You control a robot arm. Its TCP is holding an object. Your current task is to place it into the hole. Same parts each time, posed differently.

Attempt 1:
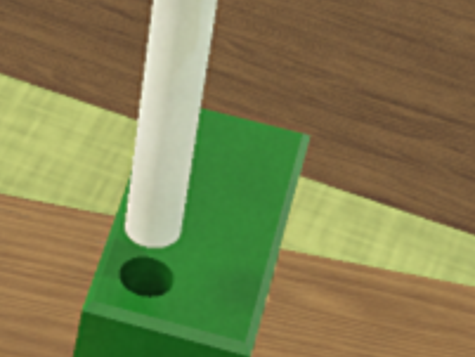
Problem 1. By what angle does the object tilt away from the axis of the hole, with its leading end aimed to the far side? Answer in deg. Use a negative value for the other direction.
-2
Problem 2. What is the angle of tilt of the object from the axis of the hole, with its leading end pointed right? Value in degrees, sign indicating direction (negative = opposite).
3
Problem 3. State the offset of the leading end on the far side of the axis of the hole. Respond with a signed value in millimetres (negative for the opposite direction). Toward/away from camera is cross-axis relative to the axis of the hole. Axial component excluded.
3

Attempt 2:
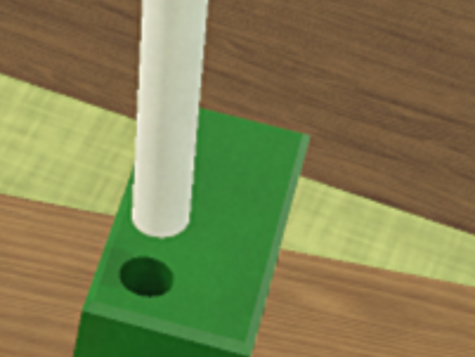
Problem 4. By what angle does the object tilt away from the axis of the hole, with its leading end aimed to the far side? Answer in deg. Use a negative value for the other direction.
2
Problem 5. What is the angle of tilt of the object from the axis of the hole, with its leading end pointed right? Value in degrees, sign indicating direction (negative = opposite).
6
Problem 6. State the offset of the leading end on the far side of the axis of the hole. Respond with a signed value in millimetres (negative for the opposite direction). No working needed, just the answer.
0

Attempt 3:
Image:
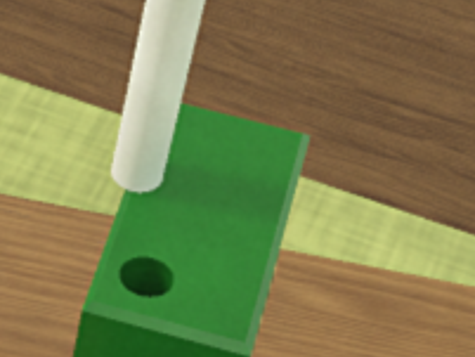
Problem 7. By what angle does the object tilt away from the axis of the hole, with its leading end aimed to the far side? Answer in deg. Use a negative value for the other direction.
2
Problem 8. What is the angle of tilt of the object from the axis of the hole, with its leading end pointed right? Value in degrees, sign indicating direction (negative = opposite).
0
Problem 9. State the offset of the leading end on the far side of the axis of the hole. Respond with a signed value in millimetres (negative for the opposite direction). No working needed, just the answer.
31

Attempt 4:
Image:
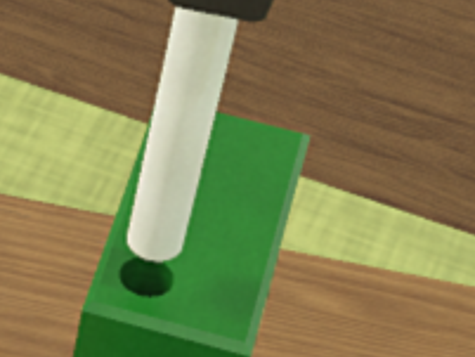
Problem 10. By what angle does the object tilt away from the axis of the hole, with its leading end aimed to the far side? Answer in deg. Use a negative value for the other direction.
0
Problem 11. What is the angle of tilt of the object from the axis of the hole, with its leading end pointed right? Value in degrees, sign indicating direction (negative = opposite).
0
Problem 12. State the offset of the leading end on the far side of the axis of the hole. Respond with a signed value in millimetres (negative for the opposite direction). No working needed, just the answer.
0
